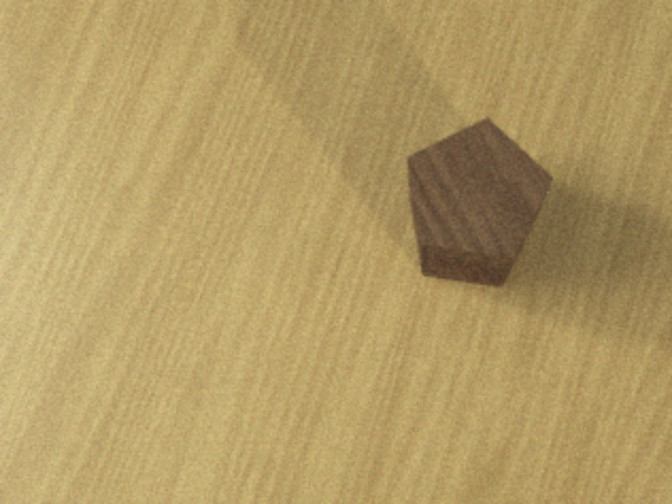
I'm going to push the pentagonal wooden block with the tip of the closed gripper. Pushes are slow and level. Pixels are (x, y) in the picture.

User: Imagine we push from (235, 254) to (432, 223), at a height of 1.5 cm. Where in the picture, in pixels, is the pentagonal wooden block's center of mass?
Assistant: (473, 210)

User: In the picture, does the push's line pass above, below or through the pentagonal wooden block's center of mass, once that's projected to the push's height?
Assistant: Through it

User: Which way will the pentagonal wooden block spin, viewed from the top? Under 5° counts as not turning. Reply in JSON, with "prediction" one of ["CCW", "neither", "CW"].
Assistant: {"prediction": "neither"}
